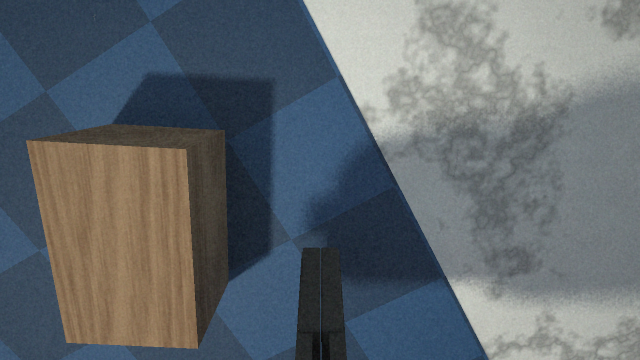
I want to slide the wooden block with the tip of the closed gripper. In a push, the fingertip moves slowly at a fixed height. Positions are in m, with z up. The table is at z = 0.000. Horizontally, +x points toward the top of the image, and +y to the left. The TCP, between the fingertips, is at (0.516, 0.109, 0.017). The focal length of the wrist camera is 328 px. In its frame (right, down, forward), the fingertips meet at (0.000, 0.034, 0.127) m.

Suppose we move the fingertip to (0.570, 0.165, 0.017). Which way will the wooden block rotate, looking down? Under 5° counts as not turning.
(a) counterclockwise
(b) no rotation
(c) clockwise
a

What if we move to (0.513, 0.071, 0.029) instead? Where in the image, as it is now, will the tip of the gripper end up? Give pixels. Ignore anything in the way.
(429, 292)

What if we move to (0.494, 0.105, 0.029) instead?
(332, 338)

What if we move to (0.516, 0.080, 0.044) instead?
(414, 312)
